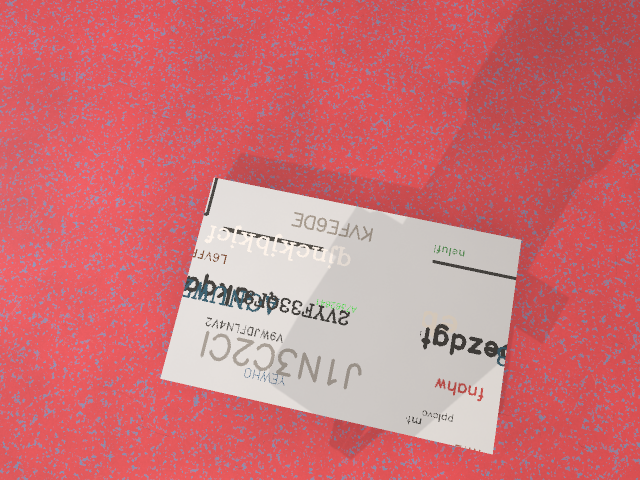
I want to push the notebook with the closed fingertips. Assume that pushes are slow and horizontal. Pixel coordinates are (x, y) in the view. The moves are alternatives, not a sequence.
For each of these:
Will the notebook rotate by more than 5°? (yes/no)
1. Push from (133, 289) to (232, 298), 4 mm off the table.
no
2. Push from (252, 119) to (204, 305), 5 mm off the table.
yes
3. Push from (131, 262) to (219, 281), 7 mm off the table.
no
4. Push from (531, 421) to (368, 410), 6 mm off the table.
yes
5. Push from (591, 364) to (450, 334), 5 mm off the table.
no
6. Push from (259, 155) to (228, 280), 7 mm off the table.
yes
